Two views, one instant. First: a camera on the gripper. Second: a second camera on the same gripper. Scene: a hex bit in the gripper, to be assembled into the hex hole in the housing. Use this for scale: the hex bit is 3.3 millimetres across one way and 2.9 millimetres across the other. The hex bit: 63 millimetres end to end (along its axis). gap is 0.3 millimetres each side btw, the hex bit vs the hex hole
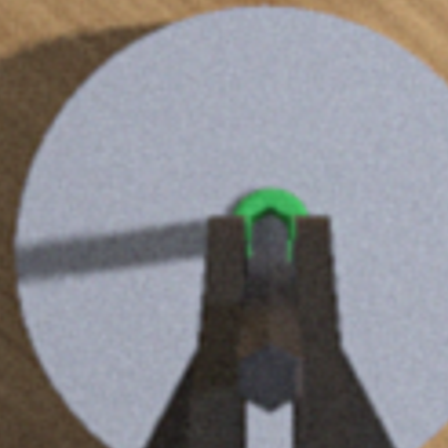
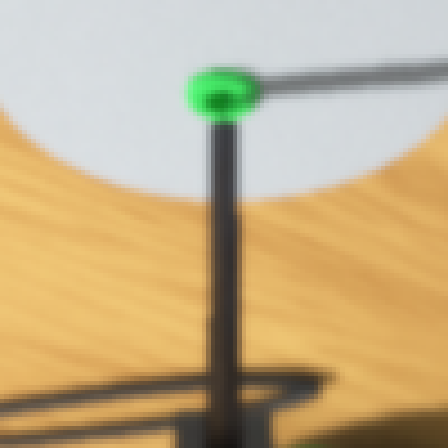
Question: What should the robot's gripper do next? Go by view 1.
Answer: It's lined up and straight, so push it straight in.
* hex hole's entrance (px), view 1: (270, 228)
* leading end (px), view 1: (269, 233)
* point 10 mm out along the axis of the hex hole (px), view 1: (270, 241)
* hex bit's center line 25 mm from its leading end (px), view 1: (269, 271)
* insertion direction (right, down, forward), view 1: [0.00, -0.12, 0.99]
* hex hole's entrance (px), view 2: (223, 102)
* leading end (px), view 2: (224, 127)
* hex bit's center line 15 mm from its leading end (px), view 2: (224, 276)
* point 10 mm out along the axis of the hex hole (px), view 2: (223, 198)
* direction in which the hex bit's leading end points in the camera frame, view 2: [0.00, -0.94, 0.33]
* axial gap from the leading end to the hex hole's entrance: 2.7 mm
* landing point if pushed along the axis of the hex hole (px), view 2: (224, 101)
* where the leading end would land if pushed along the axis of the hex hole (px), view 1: (269, 230)
